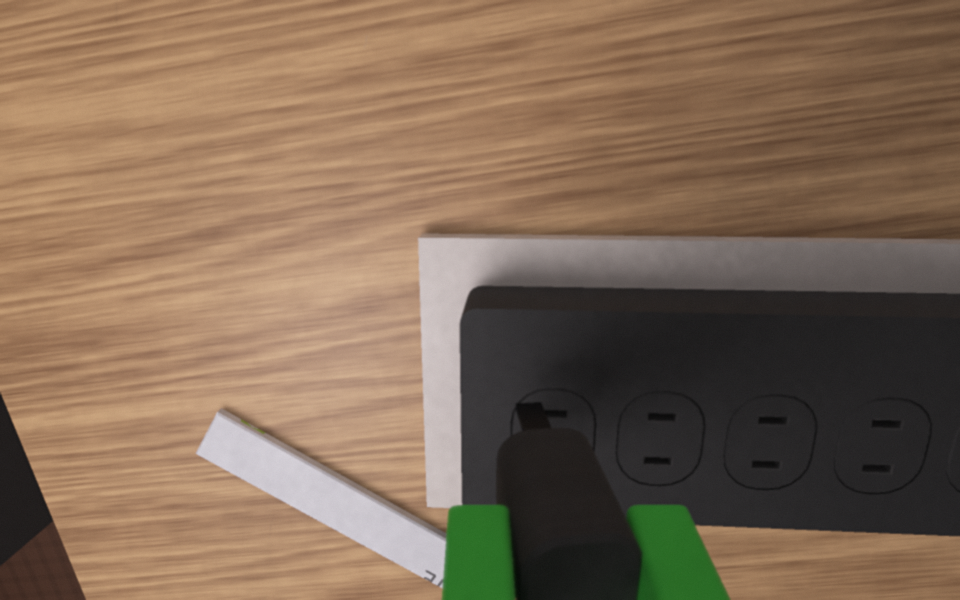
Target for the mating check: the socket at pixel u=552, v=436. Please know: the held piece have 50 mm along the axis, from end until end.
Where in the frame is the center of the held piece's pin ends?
(527, 427)
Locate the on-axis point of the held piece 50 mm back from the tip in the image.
(581, 594)
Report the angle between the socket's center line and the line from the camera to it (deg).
30 degrees
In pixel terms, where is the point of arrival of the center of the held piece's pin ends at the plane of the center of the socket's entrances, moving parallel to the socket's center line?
(526, 410)
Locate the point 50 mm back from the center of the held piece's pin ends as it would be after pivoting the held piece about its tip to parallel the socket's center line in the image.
(529, 578)
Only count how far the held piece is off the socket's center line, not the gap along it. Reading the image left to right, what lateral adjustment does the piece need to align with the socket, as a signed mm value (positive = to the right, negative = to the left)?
+6.3 mm
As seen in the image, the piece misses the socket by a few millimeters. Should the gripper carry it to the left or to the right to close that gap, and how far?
To the right, 6.3 mm
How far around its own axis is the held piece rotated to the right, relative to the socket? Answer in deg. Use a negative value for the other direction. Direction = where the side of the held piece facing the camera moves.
0
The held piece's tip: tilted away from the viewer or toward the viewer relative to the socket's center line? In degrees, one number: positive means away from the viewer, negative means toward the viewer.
-5
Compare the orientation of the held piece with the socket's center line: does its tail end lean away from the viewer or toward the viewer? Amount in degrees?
Away, 5 degrees
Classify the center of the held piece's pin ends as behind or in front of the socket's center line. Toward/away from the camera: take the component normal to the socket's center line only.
In front
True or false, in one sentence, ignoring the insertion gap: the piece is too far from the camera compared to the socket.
False, it is not too far from the camera.
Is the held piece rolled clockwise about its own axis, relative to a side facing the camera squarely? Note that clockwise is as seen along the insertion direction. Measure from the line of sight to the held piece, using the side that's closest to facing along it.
Yes
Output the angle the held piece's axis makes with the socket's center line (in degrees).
11 degrees
